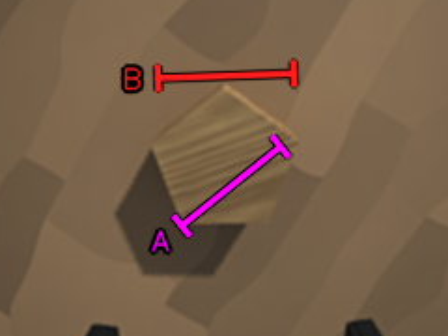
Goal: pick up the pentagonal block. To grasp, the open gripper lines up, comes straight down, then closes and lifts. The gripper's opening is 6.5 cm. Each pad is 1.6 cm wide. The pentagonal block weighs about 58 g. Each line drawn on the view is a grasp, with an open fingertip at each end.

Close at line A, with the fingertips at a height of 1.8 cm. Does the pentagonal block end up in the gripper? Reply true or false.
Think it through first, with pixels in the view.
Open fingertips: (181, 225) and (280, 146)
Way in: a finger hits the pentagonal block at (291, 160).
Answer: false
